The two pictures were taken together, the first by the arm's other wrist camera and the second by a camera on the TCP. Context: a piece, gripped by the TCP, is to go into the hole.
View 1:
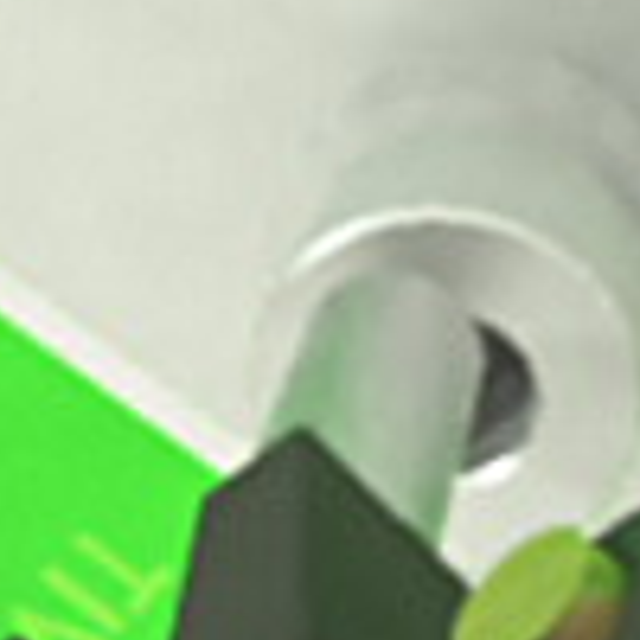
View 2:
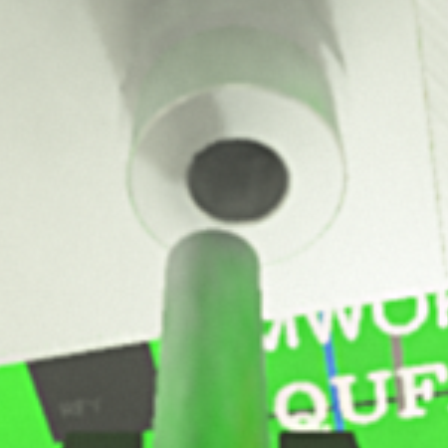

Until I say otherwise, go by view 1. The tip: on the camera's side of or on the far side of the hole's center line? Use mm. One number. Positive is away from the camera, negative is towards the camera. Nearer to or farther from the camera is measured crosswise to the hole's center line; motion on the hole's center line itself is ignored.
-5.5
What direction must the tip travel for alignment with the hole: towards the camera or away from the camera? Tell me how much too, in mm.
away, 5.5 mm
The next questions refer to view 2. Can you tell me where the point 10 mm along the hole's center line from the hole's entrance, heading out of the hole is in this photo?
(238, 239)
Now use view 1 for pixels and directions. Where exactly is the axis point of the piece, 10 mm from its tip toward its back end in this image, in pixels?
(368, 428)
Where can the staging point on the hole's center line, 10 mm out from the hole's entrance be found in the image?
(420, 485)
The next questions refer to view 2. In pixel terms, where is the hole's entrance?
(237, 183)
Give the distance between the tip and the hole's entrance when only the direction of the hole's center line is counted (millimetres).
5.3 mm
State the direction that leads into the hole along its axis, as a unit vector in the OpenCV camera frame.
[-0.06, -0.55, 0.83]
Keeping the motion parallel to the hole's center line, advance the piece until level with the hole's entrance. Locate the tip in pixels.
(213, 229)
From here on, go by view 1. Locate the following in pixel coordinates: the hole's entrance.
(443, 398)
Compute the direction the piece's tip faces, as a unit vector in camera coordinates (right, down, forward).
[0.12, -0.32, 0.94]
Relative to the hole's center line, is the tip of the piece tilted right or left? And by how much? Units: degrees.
0 degrees
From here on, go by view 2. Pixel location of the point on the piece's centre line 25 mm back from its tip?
(211, 435)
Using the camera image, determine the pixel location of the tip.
(213, 259)
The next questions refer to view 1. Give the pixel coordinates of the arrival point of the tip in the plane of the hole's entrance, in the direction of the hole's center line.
(408, 300)
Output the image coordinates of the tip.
(395, 341)
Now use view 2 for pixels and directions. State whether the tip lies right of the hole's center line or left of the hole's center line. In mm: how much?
left, 2.6 mm
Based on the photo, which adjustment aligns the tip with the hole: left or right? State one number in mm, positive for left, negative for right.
-2.6
